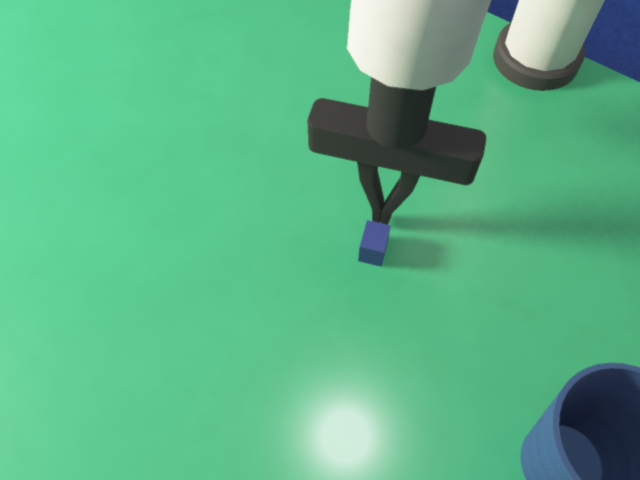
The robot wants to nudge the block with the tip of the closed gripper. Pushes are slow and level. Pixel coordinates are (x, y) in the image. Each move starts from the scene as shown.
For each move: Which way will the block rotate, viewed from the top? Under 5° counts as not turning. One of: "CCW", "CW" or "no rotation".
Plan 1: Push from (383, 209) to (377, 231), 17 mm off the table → no rotation
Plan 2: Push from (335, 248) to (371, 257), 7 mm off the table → CCW
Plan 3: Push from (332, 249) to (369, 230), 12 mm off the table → CW
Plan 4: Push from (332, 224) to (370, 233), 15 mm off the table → CW
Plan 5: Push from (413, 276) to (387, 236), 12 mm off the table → CCW
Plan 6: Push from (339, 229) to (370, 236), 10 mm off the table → CW
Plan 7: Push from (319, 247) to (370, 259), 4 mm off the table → CCW
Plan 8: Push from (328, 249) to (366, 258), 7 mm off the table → CCW
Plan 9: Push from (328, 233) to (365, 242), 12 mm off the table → no rotation
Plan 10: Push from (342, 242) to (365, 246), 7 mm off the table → no rotation
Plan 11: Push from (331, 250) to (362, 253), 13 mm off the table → CCW
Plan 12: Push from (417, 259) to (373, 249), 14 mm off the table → CW
